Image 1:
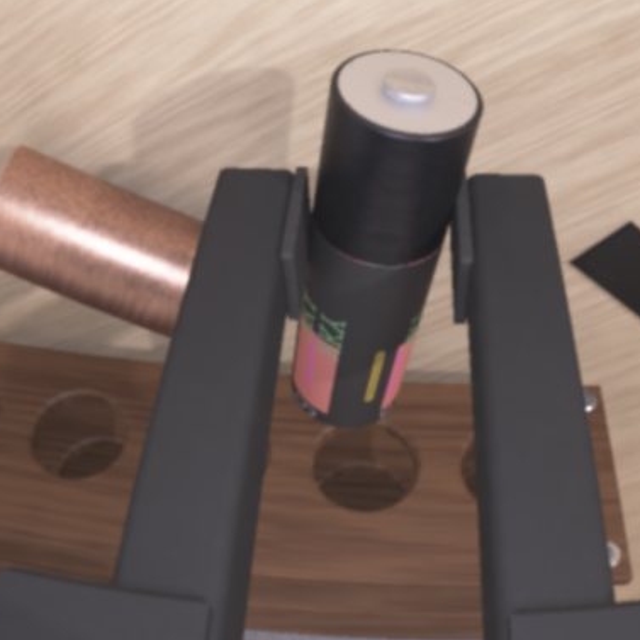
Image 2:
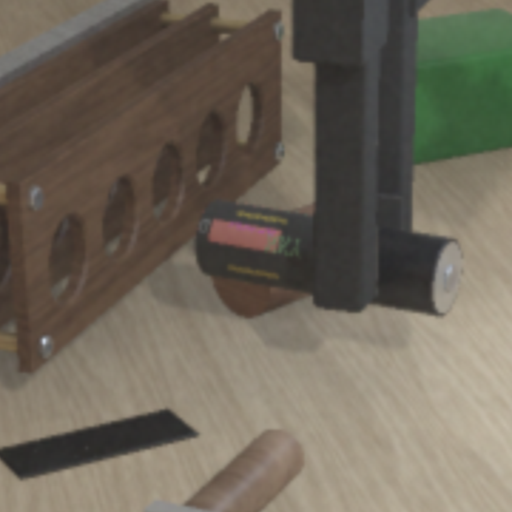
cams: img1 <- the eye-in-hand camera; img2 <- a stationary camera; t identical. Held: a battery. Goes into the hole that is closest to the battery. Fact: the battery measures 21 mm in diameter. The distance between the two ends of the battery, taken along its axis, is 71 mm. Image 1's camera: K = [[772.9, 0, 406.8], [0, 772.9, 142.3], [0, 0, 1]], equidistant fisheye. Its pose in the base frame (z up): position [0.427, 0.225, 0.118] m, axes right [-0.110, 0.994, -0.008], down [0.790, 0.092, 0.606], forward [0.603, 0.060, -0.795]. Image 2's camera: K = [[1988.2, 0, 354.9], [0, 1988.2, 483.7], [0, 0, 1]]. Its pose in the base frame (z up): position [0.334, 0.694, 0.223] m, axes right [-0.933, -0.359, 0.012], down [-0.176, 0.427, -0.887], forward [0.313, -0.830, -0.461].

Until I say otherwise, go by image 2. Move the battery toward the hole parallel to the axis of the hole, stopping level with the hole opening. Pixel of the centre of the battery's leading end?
(129, 226)

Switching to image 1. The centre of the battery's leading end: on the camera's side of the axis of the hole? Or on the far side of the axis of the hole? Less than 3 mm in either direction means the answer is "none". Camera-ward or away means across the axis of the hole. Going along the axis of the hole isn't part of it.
far side

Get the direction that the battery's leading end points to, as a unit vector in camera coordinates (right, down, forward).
[-0.18, 0.78, 0.60]

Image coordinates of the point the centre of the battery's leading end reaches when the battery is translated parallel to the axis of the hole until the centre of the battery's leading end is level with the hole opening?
(343, 446)

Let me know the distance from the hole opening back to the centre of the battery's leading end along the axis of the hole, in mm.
24.9

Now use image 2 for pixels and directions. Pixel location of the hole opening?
(121, 219)

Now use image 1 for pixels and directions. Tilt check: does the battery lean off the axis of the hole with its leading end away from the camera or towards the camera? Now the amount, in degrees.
0.6° away

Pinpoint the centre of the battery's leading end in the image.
(344, 384)

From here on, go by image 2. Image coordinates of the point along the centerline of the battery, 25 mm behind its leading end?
(294, 251)

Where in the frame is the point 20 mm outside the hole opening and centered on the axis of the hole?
(189, 227)

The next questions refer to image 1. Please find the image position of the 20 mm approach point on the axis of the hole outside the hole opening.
(366, 414)

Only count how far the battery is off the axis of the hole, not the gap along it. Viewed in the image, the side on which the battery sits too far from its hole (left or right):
Left

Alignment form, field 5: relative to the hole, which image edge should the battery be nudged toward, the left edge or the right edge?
Right edge

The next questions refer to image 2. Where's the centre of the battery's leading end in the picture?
(212, 237)

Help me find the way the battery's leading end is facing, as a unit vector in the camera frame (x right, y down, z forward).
[-0.91, -0.20, 0.37]

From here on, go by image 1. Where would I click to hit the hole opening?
(364, 462)

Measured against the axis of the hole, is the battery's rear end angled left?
no

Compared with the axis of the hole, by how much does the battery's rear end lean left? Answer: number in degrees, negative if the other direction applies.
-6.4

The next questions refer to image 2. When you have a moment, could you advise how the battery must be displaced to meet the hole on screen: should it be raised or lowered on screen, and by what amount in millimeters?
Raised, 1.8 mm

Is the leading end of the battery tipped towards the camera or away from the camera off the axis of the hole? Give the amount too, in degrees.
6.1° away
